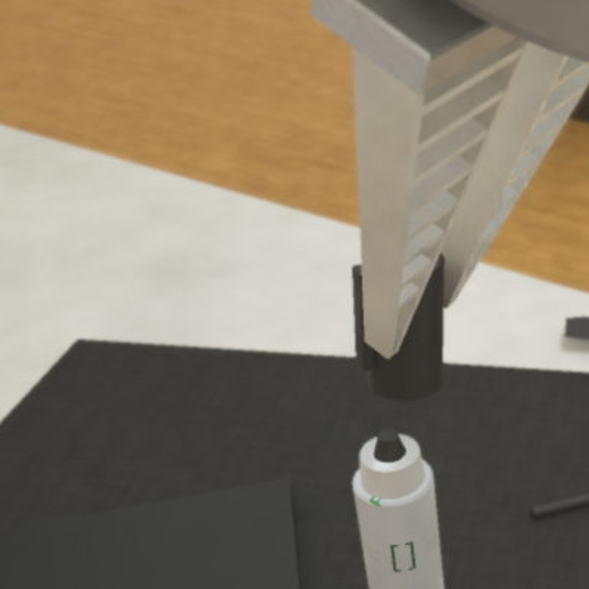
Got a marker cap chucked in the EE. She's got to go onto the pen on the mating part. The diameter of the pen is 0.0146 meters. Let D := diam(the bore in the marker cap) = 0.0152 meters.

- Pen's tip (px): [387, 435]
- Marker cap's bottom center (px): [405, 382]
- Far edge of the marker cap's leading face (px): [403, 364]
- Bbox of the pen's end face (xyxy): [377, 429, 397, 441]
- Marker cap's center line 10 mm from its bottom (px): [405, 343]
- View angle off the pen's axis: 51.8°
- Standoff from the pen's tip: 4 mm
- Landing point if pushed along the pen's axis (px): [407, 395]
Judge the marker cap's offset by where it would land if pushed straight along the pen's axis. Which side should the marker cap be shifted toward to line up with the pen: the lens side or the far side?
the lens side
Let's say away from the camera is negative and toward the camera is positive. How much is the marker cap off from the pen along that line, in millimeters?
-14 mm
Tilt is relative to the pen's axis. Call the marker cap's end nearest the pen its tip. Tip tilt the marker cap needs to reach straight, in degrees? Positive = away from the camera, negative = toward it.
+5.2°
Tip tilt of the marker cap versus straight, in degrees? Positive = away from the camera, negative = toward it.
-5.2°
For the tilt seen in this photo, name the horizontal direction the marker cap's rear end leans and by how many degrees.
Right, 4.8°
